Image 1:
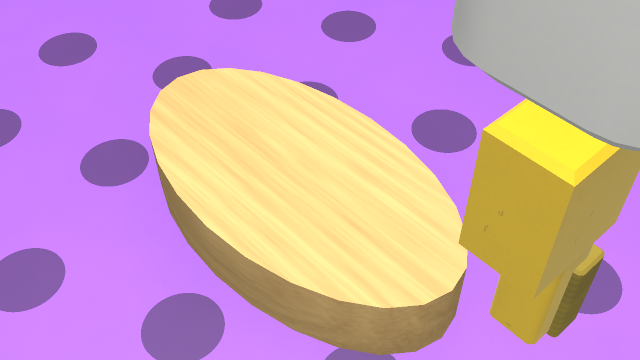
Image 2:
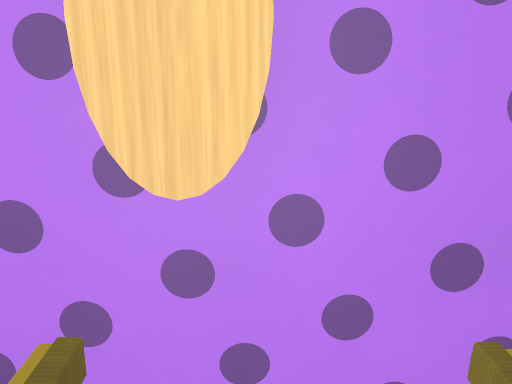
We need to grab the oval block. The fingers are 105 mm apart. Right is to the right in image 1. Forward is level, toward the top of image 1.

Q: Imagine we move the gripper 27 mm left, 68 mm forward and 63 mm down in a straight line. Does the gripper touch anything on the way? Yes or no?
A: Yes
